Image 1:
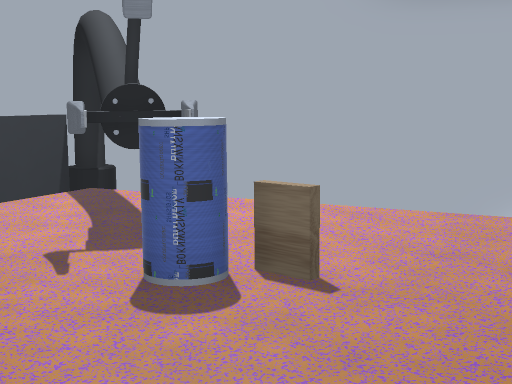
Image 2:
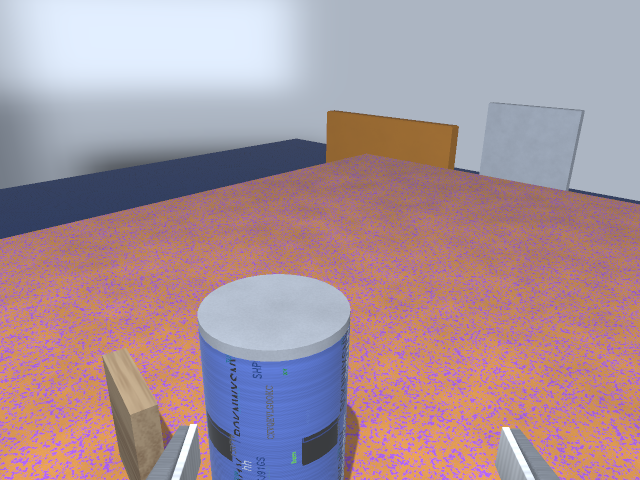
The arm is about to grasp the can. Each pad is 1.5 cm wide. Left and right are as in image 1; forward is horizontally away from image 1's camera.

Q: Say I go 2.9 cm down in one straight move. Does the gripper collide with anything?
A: No
